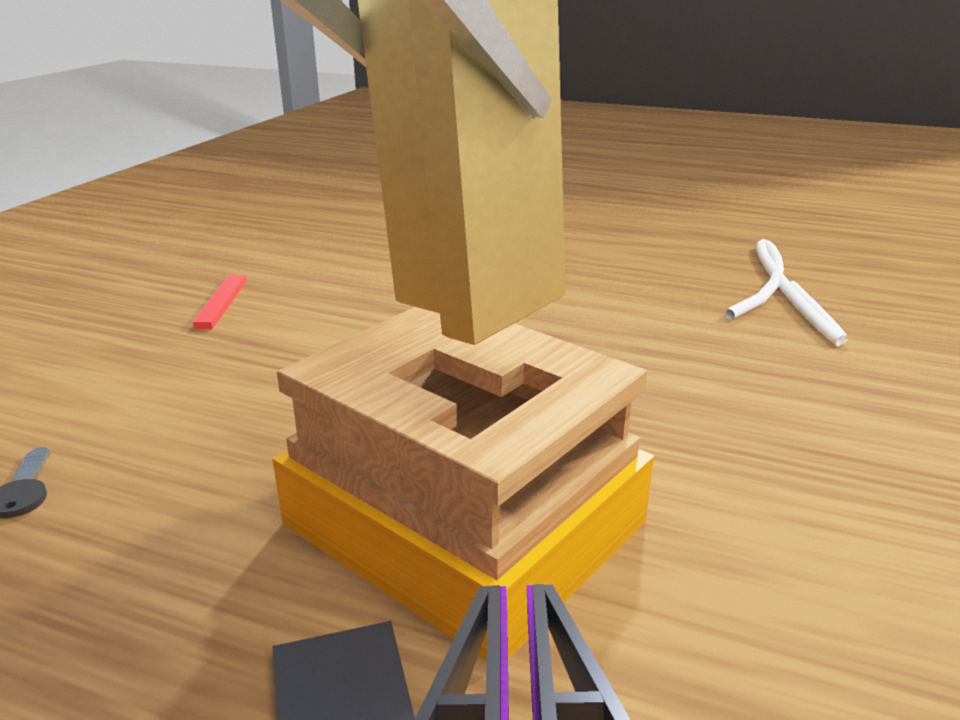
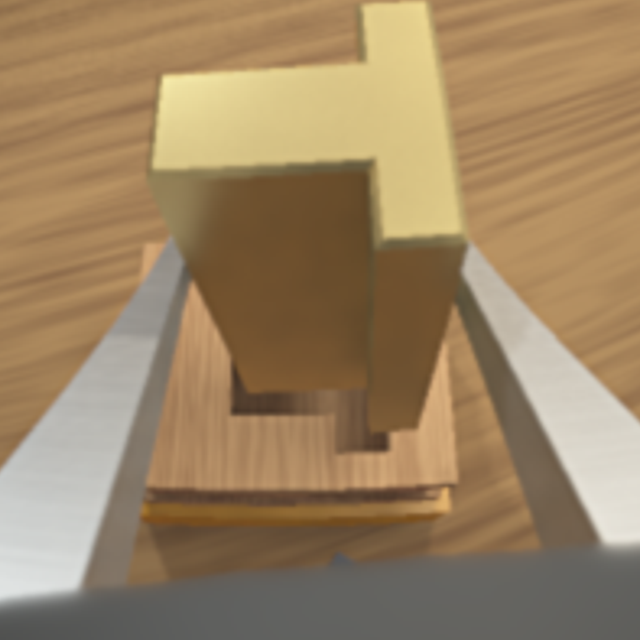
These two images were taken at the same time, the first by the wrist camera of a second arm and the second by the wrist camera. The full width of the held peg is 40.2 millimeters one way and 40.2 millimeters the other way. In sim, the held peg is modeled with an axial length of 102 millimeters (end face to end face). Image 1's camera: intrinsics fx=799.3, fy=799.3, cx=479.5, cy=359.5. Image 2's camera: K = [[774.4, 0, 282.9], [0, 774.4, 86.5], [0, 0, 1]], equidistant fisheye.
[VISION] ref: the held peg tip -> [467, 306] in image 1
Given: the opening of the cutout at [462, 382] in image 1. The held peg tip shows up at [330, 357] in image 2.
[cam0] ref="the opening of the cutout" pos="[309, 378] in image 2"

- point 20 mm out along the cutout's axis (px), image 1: [462, 323]
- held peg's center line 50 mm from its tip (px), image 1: [451, 127]
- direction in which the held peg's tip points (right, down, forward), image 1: [0.07, 0.90, 0.43]
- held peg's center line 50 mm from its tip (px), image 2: [319, 276]
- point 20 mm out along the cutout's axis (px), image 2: [310, 356]
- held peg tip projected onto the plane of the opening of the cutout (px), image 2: [325, 388]
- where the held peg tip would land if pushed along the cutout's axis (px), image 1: [468, 390]

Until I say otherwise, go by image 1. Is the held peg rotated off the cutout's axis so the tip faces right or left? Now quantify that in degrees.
right, 4°

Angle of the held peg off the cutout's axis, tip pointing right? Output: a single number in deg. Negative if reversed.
4

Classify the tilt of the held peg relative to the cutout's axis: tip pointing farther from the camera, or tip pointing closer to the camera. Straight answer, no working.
closer

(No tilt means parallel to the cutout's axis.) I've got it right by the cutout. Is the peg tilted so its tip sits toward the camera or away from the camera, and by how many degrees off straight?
Tip toward the camera, 3°

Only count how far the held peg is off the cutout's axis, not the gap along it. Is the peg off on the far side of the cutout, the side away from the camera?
No

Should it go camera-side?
No.
